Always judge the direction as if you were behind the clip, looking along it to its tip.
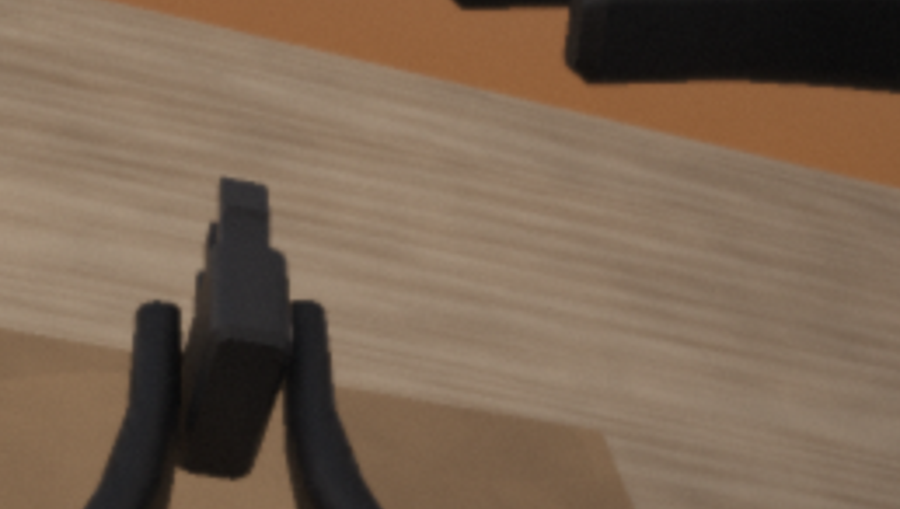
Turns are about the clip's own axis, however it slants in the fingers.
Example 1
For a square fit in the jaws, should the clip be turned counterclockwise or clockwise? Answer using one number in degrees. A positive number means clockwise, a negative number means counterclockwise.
-13
